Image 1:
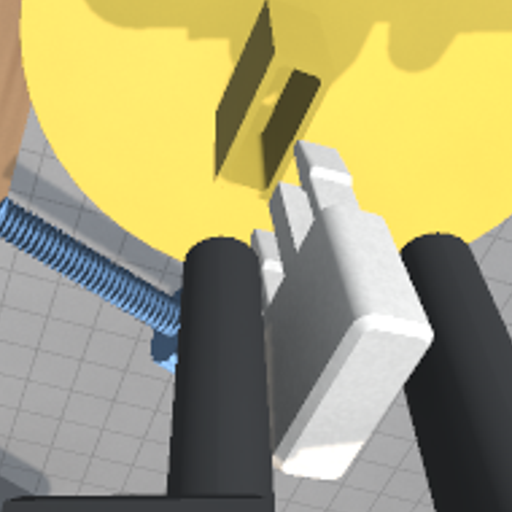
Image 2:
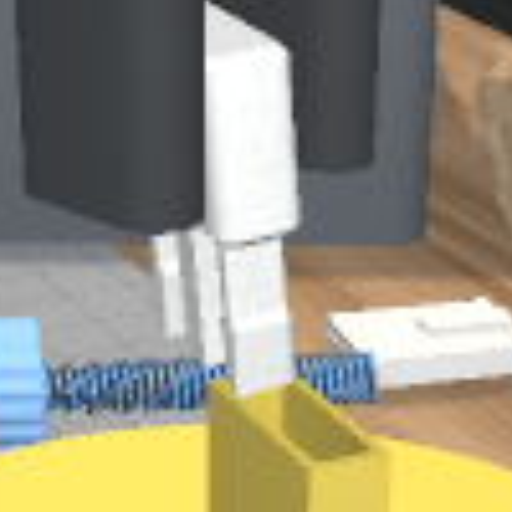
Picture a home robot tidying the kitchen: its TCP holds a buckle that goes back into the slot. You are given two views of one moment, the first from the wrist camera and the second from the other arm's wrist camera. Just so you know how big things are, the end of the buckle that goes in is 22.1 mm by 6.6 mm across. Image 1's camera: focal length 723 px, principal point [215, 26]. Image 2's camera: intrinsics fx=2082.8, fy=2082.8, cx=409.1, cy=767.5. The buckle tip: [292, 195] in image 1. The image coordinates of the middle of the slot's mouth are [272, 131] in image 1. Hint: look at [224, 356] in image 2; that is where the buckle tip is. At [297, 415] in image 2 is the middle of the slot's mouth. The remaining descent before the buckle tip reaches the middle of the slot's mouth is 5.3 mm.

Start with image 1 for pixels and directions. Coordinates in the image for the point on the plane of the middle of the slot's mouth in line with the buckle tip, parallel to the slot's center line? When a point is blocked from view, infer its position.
[289, 174]
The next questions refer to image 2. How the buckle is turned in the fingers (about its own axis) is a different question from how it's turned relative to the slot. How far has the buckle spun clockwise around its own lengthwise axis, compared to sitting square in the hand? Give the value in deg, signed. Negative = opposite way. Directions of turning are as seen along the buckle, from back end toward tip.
22
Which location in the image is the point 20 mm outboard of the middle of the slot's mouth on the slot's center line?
[302, 239]
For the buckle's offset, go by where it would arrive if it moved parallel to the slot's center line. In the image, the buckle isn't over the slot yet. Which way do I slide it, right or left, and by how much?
Right, 8 mm
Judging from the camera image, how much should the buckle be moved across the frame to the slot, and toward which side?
8 mm toward the right
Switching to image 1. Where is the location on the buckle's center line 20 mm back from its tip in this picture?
[319, 295]
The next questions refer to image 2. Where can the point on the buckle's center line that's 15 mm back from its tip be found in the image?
[212, 225]
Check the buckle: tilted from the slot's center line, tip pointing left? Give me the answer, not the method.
no
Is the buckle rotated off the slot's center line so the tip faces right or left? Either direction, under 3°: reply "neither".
right
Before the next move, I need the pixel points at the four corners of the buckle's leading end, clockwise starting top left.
[159, 331], [212, 317], [293, 382], [237, 398]
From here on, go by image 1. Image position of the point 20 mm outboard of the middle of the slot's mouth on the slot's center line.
[281, 213]
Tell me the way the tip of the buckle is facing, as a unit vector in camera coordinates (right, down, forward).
[-0.08, -0.44, 0.89]
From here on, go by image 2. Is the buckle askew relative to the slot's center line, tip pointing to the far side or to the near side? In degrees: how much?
far side, 3°
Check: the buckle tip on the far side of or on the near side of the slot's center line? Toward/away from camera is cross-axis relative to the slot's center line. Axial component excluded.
far side
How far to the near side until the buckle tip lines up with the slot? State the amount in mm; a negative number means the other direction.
3
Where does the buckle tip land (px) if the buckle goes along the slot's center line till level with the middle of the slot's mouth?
[224, 401]
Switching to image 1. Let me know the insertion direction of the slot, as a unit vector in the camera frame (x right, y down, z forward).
[0.01, -0.41, 0.91]
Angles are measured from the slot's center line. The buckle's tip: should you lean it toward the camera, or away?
away
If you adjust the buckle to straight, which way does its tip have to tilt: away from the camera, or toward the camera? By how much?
Away from the camera, 3 degrees
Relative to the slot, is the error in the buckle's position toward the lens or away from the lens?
Away from the lens
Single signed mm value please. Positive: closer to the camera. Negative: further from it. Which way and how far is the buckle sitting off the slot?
-9
